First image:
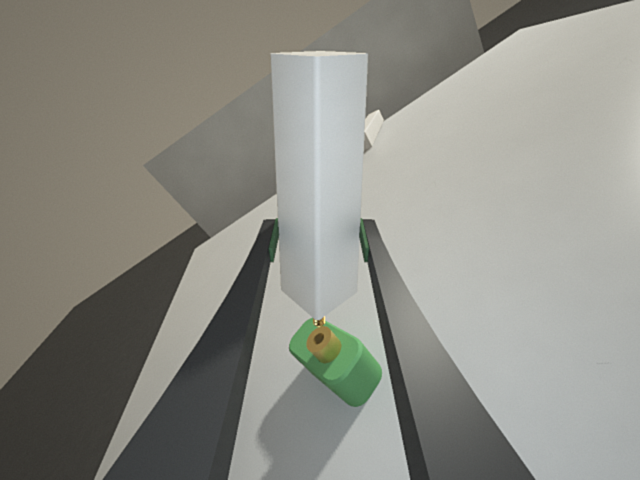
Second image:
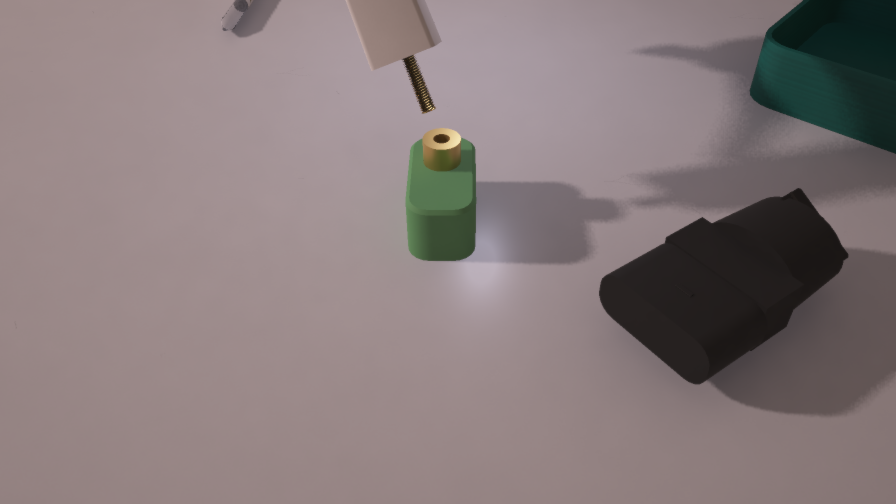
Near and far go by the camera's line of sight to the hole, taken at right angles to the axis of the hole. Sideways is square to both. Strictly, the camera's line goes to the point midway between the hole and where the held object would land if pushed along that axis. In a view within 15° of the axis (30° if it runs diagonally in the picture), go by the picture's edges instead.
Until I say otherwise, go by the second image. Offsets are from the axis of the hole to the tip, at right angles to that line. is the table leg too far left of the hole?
yes
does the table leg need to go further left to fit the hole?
no
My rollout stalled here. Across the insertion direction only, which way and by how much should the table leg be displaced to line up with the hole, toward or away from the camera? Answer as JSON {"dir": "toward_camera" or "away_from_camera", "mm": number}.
{"dir": "toward_camera", "mm": 4.3}
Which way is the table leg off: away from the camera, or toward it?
away
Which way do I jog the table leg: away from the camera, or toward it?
toward
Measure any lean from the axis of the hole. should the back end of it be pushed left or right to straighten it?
right
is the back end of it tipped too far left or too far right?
left
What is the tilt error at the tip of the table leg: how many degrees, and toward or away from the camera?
25.2° toward the camera
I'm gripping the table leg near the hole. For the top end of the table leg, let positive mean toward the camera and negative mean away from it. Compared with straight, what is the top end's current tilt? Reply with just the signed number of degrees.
-25.2
